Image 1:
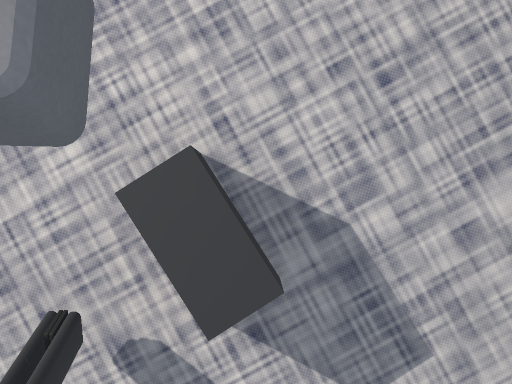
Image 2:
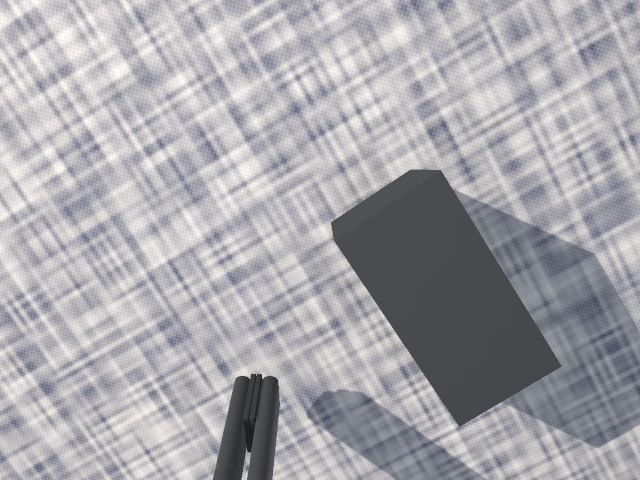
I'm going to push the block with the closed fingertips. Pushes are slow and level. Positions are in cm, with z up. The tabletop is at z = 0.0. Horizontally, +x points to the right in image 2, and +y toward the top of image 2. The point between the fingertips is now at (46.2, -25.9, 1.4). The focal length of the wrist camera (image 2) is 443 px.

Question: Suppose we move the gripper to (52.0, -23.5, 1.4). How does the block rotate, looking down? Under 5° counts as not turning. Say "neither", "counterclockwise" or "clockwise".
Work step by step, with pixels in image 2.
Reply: The push goes from (258, 390) to (452, 315).
In image 2, it goes mostly right.
The center of mass is at (432, 285). Projected to the push's height, it's at (429, 282).
The push's line passes below the center of mass.
Pushing right, below the center of mass, turns it counterclockwise.
Answer: counterclockwise
